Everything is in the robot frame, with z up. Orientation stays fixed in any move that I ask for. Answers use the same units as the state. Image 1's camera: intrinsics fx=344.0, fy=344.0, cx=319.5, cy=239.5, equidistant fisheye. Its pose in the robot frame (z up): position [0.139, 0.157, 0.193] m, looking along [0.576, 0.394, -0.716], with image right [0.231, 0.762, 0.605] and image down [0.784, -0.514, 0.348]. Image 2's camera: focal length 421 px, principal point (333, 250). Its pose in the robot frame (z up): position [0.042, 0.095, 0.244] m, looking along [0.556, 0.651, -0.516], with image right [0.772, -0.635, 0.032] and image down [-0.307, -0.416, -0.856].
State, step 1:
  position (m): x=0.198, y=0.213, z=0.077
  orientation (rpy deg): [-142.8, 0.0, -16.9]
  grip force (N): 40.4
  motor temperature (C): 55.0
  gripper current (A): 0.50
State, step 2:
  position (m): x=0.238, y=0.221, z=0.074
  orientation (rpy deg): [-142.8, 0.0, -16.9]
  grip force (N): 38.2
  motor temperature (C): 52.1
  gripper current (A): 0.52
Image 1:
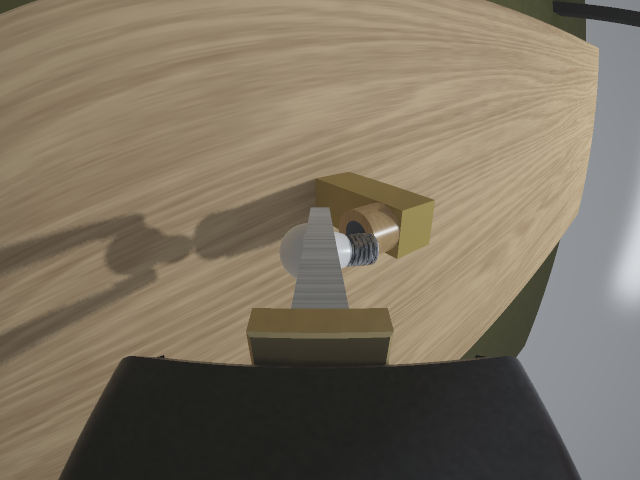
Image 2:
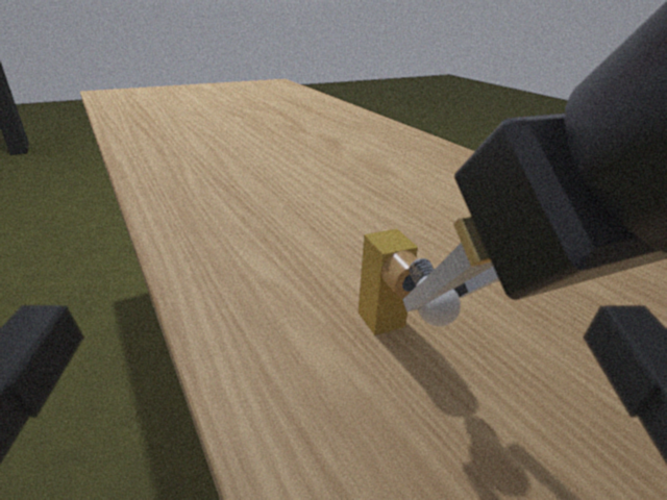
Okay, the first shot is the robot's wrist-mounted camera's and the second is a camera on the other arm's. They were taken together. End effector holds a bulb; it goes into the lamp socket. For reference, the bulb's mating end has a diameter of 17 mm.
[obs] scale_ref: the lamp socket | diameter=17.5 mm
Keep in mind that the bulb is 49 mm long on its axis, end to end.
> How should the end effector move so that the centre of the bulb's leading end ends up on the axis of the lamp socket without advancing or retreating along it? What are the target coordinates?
x=0.239, y=0.221, z=0.056
